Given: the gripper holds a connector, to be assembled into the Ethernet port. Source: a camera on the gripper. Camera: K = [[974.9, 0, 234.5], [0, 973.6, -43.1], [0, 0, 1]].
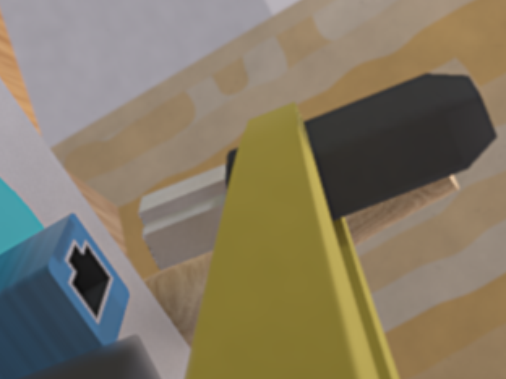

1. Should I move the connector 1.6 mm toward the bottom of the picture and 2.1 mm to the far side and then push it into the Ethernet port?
No. That move goes the wrong way. Swing the connector's tail end 7.8° toward the top of the picture and 4.9° to the near side, pivoting on its tip. Twist it 3.1° clockwise, as seen from its tail end. Shift the connector 1.6 mm toward the bottom of the picture and 2.1 mm to the near side. Then push it straight in.
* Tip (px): (153, 233)
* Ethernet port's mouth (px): (91, 280)
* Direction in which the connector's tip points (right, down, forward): [-0.92, 0.38, 0.10]
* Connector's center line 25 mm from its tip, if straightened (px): (287, 158)
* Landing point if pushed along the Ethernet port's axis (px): (92, 268)
